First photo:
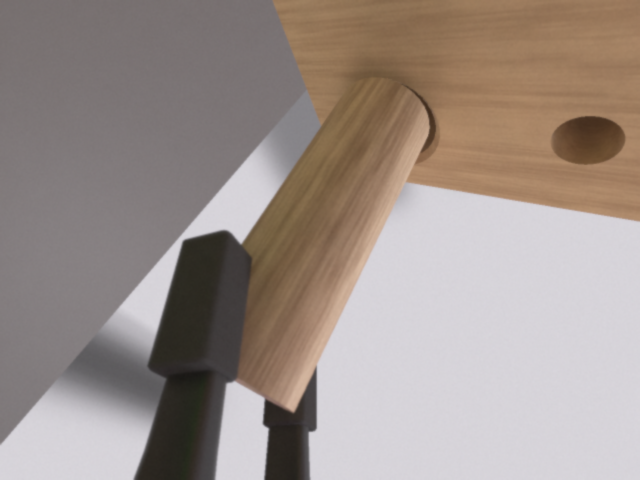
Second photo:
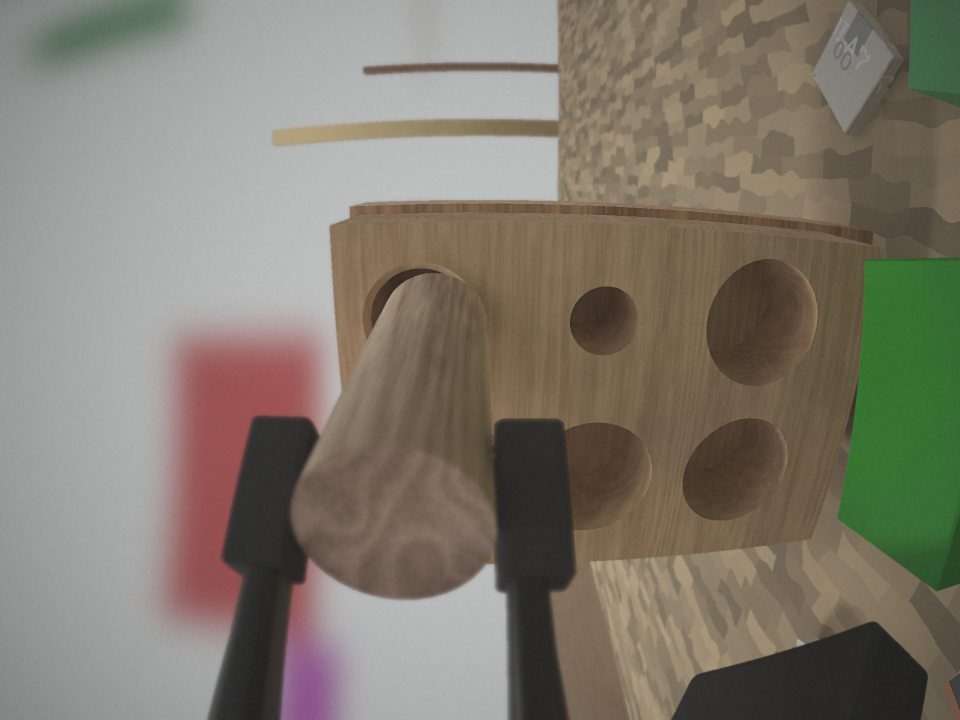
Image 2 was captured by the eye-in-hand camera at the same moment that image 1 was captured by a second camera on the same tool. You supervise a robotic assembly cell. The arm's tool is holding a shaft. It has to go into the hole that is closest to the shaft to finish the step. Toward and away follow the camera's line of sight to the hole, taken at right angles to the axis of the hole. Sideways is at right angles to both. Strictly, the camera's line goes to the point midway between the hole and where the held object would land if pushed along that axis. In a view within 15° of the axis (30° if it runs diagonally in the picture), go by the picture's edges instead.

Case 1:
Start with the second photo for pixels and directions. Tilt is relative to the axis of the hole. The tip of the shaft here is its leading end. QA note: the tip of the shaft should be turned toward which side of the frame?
Right
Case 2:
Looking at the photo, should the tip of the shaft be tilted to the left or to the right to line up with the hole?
To the right.
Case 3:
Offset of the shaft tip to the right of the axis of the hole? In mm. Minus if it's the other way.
3.8
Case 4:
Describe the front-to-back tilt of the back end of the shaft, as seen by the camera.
Leaning away from the camera
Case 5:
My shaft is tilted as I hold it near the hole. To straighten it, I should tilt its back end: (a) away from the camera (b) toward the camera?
b
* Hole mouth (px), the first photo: (388, 126)
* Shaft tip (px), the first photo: (382, 120)
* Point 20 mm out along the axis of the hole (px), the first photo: (357, 171)
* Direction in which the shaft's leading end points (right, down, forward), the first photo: [0.45, -0.79, 0.42]
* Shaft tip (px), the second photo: (434, 323)
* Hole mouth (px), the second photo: (420, 320)
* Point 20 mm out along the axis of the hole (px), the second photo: (411, 343)
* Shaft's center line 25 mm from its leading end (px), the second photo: (426, 362)
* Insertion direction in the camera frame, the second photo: [0.00, -0.33, 0.94]
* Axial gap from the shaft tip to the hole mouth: 2.6 mm
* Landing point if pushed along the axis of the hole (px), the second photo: (435, 321)
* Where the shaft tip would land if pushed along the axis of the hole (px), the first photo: (386, 115)
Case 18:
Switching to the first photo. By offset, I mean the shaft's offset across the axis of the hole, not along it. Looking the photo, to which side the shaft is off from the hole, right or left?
Left
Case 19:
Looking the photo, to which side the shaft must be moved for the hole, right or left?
Right
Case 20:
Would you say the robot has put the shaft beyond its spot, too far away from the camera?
No
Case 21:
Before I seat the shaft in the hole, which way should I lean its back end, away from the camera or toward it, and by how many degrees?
Away from the camera, by 2.8 degrees.
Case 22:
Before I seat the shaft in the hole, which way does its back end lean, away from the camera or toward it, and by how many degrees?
Toward the camera, by 2.8 degrees.
